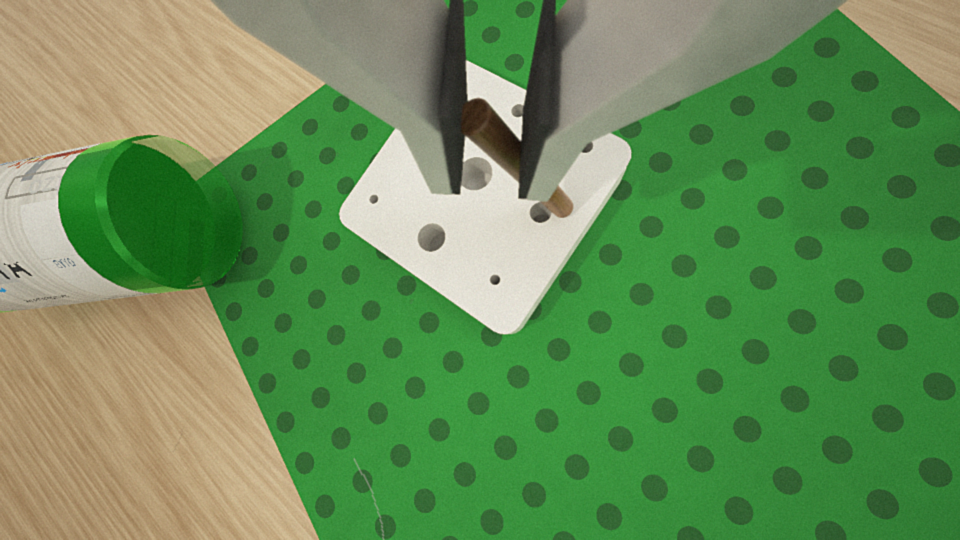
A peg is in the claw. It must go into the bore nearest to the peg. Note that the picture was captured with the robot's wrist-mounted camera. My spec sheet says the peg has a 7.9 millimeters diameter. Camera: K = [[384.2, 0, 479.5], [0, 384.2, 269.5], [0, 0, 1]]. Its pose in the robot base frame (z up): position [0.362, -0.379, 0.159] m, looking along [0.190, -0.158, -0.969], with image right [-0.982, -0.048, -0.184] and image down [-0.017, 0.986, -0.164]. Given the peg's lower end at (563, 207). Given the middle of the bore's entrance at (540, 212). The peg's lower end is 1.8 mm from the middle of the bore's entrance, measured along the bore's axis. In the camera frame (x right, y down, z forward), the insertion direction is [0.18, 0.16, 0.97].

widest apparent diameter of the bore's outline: 22 px
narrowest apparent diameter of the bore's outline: 21 px
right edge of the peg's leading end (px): (572, 206)
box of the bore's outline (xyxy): [529, 201, 551, 222]
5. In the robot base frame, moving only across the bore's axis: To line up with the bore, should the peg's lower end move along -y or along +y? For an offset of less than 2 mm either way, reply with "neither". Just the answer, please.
neither
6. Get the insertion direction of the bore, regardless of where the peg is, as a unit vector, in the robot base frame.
[0.00, 0.00, -1.00]
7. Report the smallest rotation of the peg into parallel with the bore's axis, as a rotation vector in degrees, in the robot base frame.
[3, -16, 0]
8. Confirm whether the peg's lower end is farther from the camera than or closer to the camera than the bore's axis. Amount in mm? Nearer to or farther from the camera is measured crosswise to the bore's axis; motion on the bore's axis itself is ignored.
0.9 mm farther
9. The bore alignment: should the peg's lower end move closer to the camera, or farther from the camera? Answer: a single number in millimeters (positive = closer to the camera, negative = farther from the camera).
0.9
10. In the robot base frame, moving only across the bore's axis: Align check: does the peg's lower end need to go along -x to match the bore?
no
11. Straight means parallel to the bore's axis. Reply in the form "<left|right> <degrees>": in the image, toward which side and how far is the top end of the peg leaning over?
left 16
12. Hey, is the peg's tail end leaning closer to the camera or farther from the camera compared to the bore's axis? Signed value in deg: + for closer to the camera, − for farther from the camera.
2
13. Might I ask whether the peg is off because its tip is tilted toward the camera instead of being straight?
No
